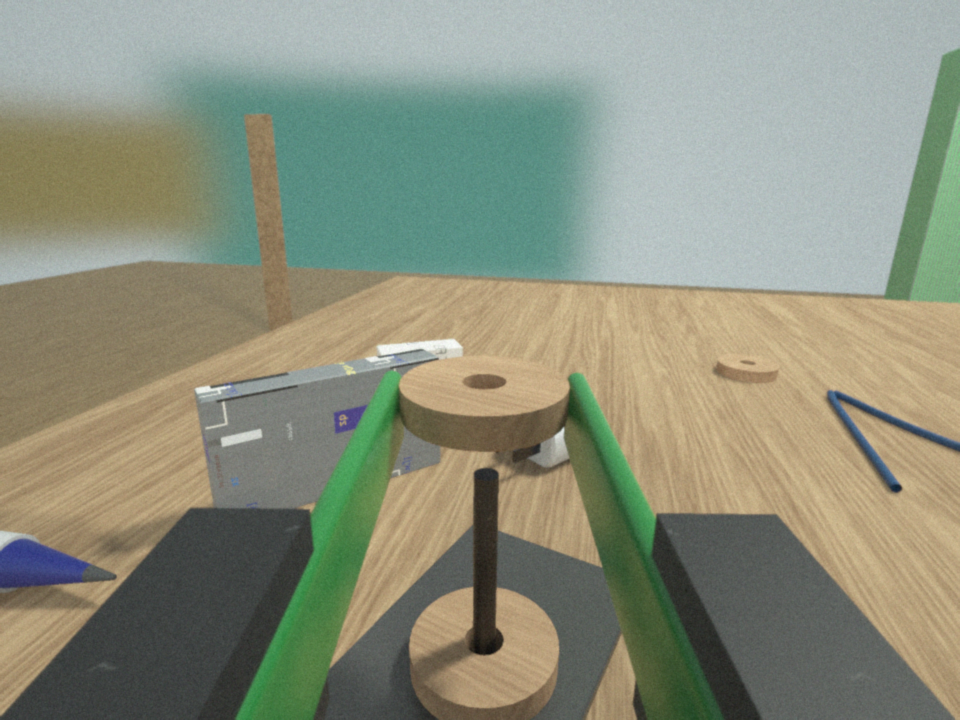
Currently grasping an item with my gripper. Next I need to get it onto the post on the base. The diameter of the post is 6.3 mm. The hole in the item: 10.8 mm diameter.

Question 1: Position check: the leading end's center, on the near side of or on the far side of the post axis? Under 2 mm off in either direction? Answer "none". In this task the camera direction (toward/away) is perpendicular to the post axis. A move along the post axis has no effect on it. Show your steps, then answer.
Leading end at x=484, y=413, post at x=486, y=474
Gap along the axis ≈ 13.8 mm
Pushed straight on, it lands at x=483, y=463
Its miss has a component of 10.7 px to the far side
Scale that way ≈ 2.03 px/mm
Offset = 10.7 / 2.03 = 5.3 mm
Answer: far side
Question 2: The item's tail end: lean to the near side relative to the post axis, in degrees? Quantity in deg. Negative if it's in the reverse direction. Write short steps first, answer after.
Leading end at x=484, y=413
10 mm back along its center line: x=484, y=374
If it were straight, that would be at x=484, y=374
The difference has a component of 0.0 px to the far side
At about 1.42 px/mm, that's 0.0 / 1.42 = 0.0 mm
Its tail end leans asin(0.0 / 10) = 0° that way
Answer: 0
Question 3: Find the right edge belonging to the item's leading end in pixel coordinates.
x=566, y=414
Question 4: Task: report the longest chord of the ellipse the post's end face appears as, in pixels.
26
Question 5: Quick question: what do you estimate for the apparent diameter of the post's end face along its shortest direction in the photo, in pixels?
13
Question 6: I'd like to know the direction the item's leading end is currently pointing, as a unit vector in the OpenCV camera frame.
[-0.01, 0.95, 0.31]
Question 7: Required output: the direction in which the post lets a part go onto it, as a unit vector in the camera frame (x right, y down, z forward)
[-0.01, 0.95, 0.31]
